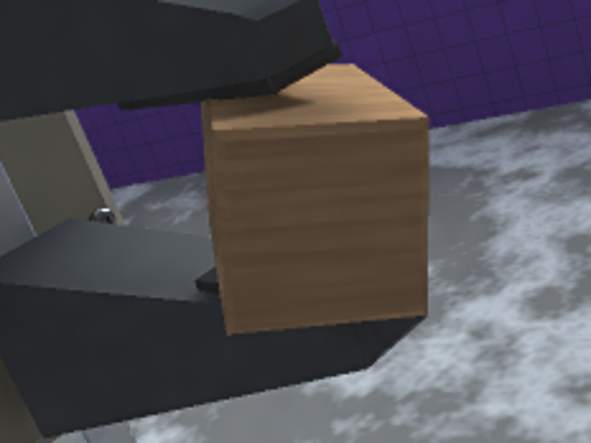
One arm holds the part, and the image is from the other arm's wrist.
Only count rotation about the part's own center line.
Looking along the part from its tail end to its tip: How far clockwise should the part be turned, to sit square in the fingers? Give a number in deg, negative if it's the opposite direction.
18
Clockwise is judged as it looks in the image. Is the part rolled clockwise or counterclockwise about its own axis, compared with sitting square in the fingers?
clockwise
